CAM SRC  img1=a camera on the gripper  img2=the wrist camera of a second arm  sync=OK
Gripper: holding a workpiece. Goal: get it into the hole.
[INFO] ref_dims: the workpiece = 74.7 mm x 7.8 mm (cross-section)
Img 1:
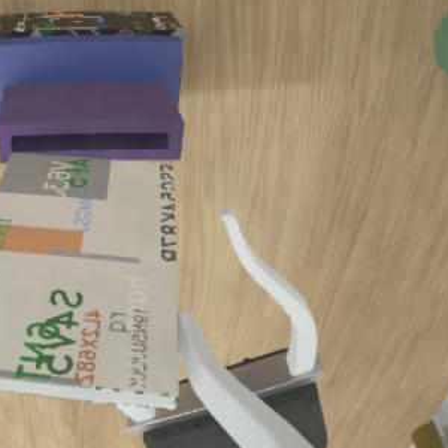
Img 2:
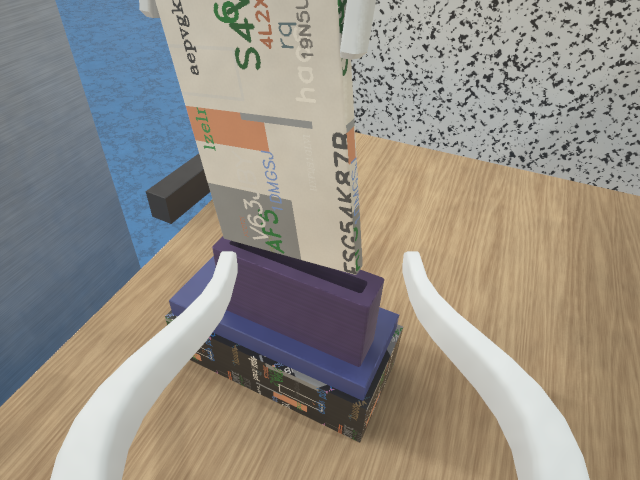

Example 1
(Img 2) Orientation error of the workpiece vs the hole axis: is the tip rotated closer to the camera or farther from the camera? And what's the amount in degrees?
closer, 4 degrees

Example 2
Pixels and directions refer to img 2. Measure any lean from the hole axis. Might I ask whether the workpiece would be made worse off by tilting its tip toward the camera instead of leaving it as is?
Yes

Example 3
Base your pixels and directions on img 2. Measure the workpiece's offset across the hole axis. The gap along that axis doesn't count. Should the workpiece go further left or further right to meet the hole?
right

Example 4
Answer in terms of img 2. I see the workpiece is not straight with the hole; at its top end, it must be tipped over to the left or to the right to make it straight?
It must be tipped to the right.

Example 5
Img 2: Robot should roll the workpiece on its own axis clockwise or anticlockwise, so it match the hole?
anticlockwise

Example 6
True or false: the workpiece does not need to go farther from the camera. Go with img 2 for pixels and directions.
False
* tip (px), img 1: [91, 165]
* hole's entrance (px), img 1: [90, 141]
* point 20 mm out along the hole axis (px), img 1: [93, 163]
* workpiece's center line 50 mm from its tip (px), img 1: [79, 231]
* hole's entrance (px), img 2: [295, 262]
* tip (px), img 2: [289, 250]
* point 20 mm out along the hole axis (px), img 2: [295, 231]
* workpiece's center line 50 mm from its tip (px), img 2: [271, 157]
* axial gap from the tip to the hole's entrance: 12 mm
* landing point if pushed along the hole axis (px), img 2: [289, 268]
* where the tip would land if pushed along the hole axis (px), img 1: [89, 152]

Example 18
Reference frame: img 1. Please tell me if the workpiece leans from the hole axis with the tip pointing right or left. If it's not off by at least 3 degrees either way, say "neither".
right

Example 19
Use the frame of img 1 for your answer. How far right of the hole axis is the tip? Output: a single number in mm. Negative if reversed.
-1

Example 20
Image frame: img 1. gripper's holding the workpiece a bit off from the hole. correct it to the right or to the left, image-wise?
to the right
